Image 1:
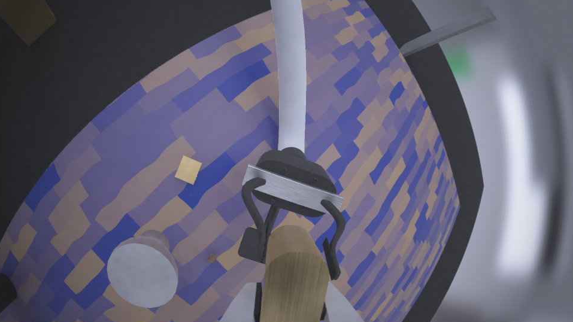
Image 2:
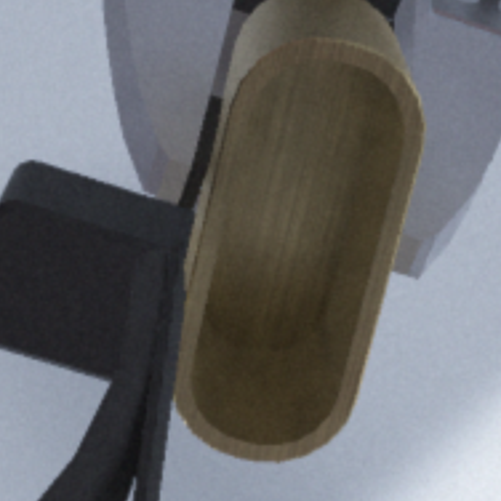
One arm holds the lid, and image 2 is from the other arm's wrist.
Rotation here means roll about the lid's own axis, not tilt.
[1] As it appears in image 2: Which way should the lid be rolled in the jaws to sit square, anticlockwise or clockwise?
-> clockwise
